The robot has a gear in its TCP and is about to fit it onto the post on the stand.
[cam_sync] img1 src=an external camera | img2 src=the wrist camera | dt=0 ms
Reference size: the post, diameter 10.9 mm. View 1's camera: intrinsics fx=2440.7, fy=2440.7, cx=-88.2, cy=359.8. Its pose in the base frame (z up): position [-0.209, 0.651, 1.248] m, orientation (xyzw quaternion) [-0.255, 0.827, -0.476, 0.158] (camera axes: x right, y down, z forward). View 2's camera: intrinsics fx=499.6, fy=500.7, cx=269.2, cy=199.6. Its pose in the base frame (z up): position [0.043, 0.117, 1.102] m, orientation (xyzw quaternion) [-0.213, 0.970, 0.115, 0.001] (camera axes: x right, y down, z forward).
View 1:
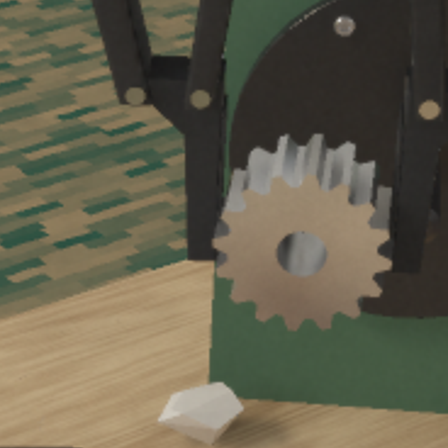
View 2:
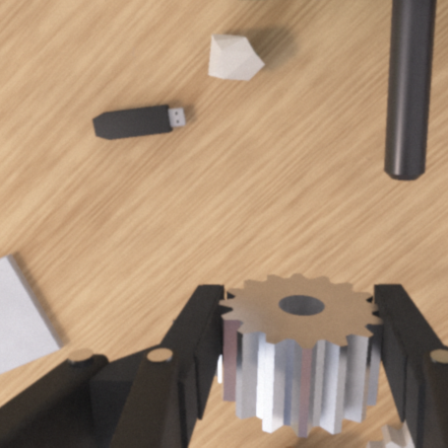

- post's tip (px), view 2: [403, 178]
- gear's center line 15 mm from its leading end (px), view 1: [304, 240]
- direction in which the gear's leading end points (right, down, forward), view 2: [0.03, -0.97, -0.24]
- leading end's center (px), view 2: [301, 304]
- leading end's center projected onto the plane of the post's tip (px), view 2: [303, 190]
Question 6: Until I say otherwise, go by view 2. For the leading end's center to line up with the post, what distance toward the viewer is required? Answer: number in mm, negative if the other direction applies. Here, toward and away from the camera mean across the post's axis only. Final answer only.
-20.5
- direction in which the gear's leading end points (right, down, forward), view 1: [0.21, -0.50, 0.84]
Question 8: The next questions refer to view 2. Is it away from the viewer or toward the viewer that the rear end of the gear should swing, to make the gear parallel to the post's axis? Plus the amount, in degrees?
0.8° toward
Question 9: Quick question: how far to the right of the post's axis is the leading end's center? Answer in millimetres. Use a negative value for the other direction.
-25.1
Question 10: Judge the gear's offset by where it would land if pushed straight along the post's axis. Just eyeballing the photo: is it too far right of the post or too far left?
It's too far left.
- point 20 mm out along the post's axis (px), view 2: [399, 249]
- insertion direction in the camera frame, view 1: [0.18, -0.49, 0.85]
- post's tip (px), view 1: [418, 228]
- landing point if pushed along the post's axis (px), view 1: [313, 159]
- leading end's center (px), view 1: [308, 211]
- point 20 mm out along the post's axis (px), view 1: [418, 264]
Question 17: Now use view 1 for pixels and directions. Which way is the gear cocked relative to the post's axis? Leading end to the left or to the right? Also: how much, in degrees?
2.0° right
